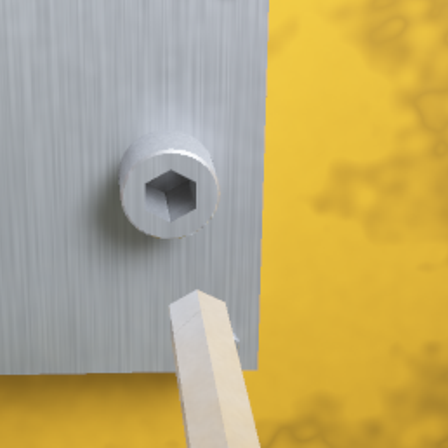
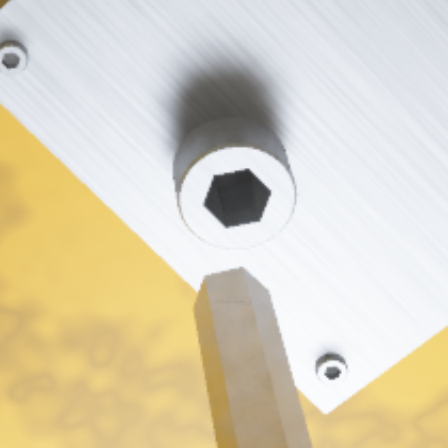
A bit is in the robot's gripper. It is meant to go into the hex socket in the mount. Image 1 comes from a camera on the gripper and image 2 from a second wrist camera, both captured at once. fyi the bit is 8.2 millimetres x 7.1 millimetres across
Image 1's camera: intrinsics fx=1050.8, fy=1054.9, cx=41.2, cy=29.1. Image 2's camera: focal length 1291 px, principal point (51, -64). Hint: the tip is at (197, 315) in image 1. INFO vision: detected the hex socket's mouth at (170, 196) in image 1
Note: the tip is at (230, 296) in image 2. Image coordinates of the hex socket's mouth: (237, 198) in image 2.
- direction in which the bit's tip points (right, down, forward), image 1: [0.03, -0.30, 0.95]
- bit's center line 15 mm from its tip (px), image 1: (211, 388)
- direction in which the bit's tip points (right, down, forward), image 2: [0.00, -0.31, 0.95]
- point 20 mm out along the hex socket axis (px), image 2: (258, 290)
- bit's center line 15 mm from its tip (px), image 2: (251, 388)
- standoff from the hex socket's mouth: 24.9 mm
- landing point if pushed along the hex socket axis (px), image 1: (177, 221)
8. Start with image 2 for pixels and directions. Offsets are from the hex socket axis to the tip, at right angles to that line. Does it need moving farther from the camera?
Yes.
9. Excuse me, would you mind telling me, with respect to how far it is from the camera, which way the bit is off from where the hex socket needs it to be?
Too near the camera
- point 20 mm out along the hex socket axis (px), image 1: (185, 266)
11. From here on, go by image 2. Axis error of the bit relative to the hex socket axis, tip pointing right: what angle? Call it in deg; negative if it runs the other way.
-1.0
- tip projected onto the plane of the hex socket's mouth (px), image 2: (207, 180)
